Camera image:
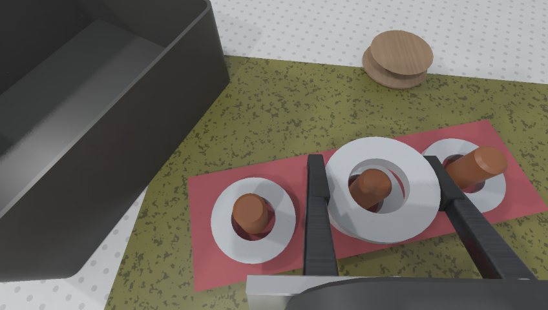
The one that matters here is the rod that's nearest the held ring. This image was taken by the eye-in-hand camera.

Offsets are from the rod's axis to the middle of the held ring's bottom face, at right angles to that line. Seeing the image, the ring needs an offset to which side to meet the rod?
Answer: The right

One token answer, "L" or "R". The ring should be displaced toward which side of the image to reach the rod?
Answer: R

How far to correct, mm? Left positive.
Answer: -4.8 mm

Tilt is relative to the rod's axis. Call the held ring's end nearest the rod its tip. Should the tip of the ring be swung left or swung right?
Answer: It should be swung left.

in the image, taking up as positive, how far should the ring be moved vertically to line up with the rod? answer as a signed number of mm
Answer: +6.4 mm
